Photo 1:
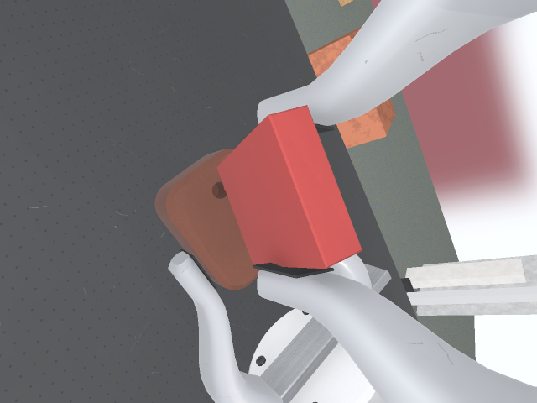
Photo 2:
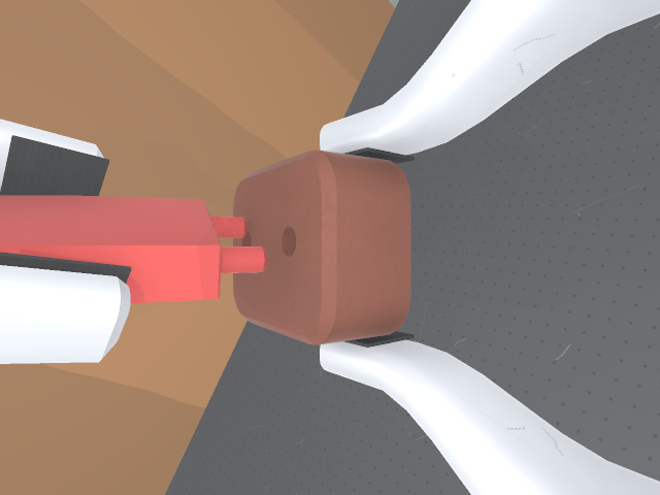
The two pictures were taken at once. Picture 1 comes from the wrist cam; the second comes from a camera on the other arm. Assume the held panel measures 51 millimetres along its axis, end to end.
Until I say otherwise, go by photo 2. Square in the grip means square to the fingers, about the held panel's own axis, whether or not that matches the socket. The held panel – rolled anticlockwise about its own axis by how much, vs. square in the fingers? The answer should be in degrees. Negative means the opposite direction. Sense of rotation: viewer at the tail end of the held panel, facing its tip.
+19
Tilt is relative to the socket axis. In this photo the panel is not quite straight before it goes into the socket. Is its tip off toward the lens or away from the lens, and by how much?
Toward the lens, 12°
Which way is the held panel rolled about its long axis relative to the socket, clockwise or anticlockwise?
clockwise
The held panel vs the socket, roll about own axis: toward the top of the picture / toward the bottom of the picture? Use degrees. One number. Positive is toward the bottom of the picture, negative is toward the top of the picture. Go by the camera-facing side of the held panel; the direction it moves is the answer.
+19
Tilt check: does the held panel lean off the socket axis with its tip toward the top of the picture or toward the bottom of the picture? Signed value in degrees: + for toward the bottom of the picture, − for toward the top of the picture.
-1
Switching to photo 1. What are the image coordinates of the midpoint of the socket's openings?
[236, 214]
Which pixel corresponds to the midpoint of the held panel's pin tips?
[240, 214]
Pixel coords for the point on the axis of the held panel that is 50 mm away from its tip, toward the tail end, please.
[315, 184]
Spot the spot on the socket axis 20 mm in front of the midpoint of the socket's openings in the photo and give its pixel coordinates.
[266, 217]
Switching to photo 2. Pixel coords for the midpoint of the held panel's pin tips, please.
[254, 241]
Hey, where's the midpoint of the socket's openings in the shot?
[265, 242]
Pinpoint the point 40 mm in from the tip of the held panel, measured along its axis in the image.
[10, 242]
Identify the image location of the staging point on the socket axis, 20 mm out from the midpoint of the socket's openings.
[160, 241]
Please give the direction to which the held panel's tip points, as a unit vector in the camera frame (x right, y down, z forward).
[0.93, -0.01, 0.36]
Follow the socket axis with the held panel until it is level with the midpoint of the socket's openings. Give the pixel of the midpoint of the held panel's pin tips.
[265, 241]
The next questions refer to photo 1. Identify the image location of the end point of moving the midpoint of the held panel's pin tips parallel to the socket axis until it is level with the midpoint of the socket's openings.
[237, 214]
